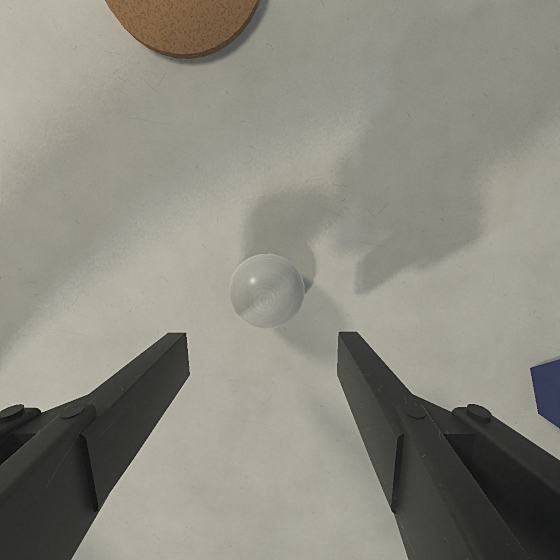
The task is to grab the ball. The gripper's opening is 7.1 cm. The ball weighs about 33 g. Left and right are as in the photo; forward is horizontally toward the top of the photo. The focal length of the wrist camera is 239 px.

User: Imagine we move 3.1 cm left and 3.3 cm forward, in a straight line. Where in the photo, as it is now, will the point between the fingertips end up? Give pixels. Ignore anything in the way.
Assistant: (193, 286)

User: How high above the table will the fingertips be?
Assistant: 6.6 cm

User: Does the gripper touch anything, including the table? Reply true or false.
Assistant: false

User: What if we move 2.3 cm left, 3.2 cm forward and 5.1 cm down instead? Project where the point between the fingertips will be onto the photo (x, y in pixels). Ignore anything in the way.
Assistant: (233, 271)

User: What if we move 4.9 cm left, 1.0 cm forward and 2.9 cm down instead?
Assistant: (183, 314)
